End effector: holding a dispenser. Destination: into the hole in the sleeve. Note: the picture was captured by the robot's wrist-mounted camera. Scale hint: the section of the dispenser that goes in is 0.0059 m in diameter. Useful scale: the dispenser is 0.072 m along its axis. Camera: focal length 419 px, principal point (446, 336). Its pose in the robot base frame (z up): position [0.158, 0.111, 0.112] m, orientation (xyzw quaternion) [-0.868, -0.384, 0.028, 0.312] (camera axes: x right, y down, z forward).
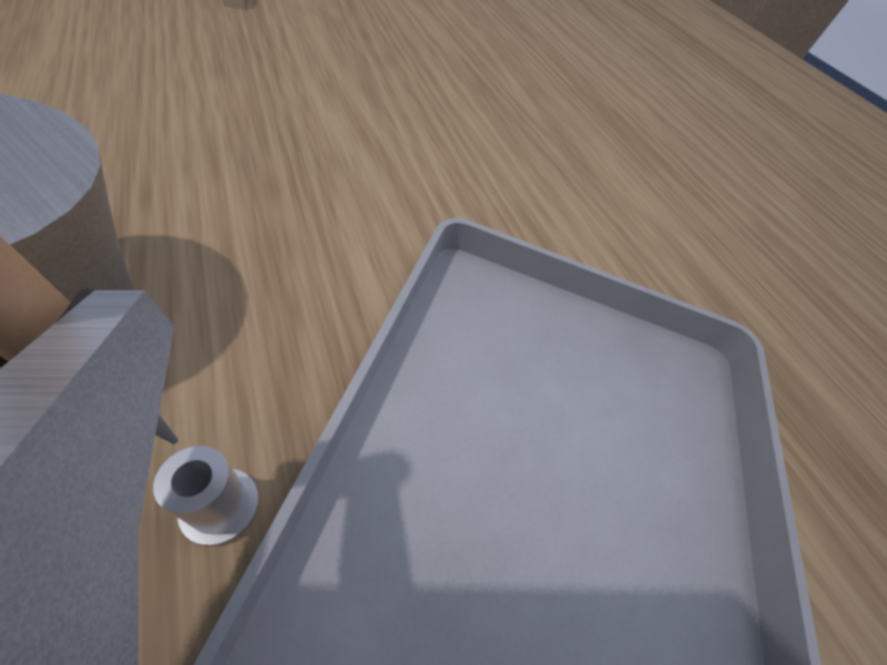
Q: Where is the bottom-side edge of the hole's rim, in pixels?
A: (185, 497)
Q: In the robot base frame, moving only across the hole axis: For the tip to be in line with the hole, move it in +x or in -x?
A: +x
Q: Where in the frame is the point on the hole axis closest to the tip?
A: (172, 459)
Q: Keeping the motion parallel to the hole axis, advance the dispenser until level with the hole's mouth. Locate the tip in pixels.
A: (193, 461)
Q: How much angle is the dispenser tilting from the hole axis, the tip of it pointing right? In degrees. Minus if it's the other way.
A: 11.0
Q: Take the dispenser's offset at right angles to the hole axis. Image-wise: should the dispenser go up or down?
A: Down
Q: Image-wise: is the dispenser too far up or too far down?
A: Too far up
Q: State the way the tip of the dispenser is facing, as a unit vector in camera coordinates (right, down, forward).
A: [0.00, 0.61, 0.79]
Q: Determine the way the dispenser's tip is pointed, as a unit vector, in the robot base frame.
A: [0.17, 0.10, -0.98]
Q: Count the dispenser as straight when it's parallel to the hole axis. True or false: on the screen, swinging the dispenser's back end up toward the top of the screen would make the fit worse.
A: True
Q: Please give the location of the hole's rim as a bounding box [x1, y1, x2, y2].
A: [170, 459, 212, 497]
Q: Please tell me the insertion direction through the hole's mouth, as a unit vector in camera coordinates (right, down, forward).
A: [-0.19, 0.56, 0.80]
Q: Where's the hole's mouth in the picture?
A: (191, 478)
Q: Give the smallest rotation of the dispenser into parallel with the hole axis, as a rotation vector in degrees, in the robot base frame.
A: [-6, 10, 0]
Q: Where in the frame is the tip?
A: (174, 440)
